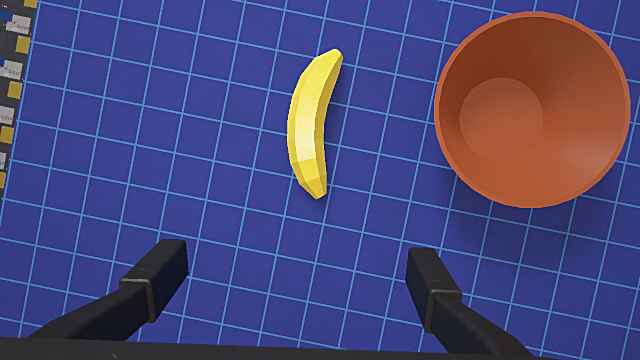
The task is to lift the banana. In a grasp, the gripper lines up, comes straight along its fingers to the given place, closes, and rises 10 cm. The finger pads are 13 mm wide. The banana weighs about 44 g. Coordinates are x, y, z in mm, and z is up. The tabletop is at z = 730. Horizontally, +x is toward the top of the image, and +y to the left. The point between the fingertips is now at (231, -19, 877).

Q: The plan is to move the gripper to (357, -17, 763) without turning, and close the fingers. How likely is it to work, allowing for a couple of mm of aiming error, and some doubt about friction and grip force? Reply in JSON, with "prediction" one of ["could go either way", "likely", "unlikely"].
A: {"prediction": "unlikely"}

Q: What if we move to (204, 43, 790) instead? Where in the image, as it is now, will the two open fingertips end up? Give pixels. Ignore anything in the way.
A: (145, 265) and (277, 269)

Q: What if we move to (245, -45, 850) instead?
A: (267, 214) and (449, 220)

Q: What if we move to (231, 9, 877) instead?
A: (117, 257) and (335, 264)
